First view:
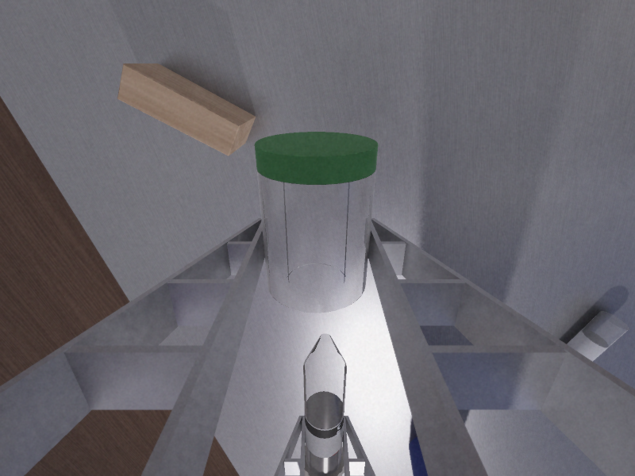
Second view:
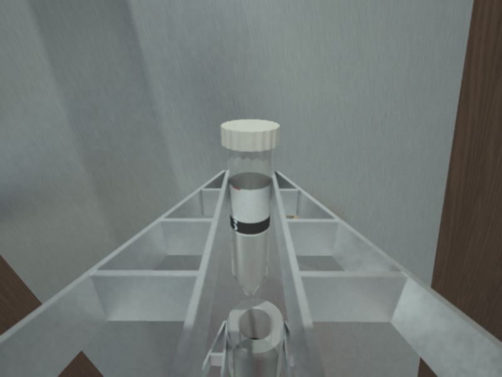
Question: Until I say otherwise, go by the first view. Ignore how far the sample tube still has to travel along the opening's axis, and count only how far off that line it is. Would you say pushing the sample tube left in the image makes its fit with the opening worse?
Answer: No

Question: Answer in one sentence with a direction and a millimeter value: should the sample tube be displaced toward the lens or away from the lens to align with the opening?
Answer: It should be displaced 1 mm away from the lens.
